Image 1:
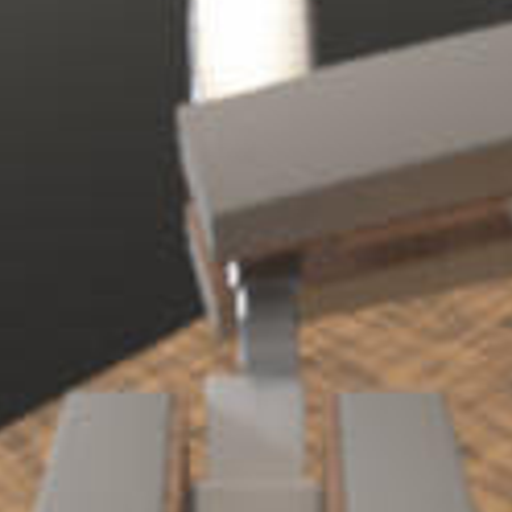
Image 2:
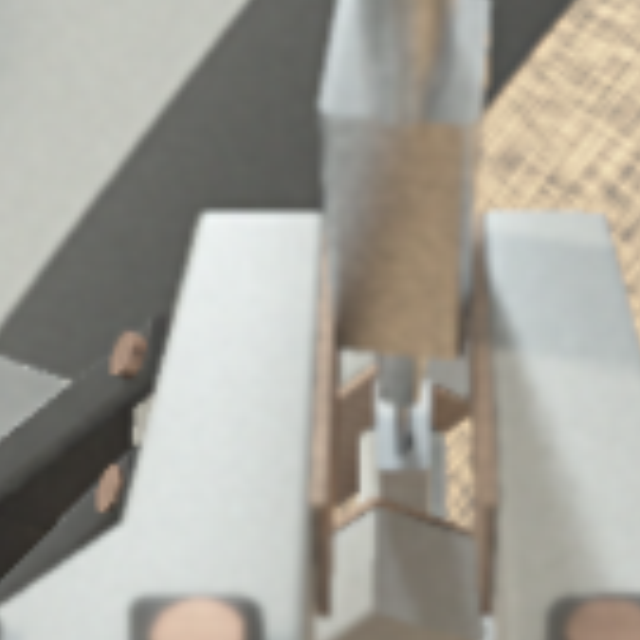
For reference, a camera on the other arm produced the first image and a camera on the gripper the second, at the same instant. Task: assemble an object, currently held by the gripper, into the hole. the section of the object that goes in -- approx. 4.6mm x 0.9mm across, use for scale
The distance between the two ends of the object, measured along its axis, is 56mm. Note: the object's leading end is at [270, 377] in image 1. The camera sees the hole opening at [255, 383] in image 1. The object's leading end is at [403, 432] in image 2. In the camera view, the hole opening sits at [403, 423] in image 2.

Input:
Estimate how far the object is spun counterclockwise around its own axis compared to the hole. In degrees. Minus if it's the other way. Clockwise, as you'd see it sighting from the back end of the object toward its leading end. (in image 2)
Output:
-5
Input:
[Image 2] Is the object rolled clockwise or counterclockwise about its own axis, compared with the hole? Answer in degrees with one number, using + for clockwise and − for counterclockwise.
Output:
5
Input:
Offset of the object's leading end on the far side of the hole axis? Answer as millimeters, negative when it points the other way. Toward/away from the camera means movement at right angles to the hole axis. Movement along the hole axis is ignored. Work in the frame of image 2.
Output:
-1.1
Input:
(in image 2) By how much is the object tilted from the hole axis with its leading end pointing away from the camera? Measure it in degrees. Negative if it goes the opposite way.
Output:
-2
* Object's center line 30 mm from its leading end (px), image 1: [256, 49]
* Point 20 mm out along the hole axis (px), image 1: [255, 156]
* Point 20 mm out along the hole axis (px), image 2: [402, 262]
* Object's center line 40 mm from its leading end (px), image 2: [407, 36]
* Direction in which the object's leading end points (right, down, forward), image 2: [-0.01, 0.57, 0.82]
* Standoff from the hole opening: 0.5 mm
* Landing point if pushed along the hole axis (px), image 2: [403, 436]
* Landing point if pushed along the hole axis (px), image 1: [270, 383]
